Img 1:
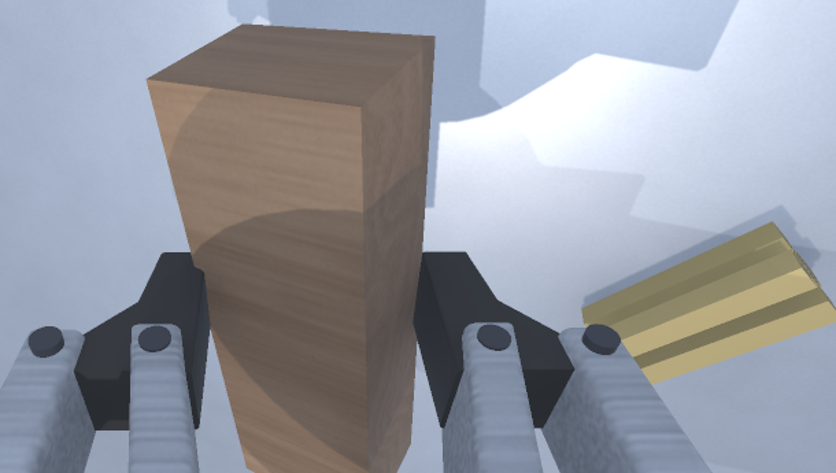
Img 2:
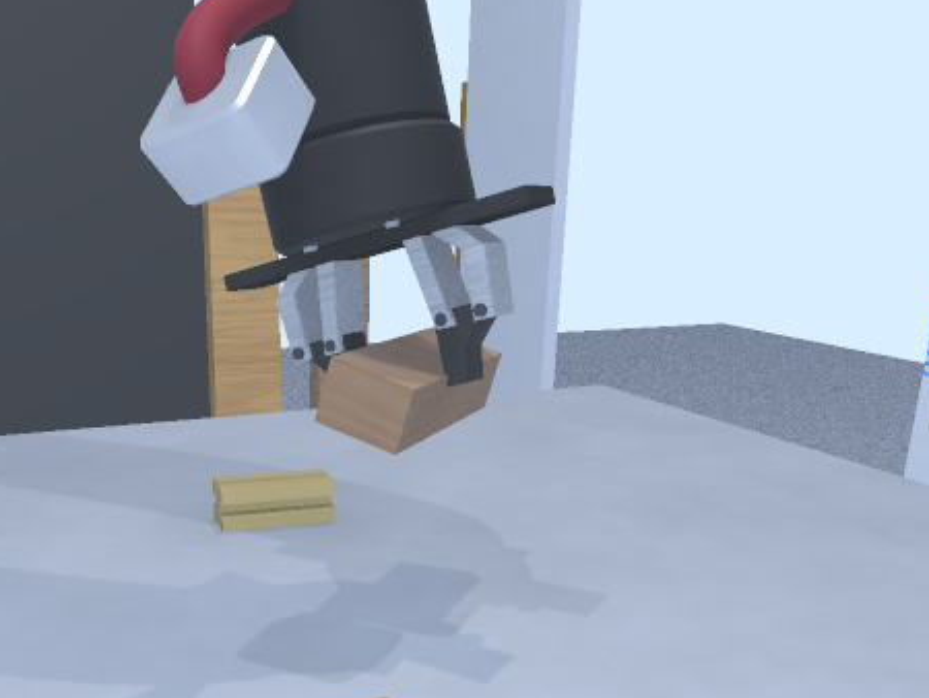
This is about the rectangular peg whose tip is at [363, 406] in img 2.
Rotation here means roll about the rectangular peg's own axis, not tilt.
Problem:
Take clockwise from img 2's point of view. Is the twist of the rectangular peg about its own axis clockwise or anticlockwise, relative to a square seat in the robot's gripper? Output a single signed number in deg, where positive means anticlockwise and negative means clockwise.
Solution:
-32

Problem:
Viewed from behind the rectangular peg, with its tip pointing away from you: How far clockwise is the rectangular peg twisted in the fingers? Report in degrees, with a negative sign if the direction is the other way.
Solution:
-32

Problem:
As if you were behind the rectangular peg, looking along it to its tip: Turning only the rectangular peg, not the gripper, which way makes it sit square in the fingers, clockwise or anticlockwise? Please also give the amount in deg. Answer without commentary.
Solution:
Clockwise, 32°

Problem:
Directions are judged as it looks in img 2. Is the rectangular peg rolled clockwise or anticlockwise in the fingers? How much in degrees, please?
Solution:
Clockwise, 32°
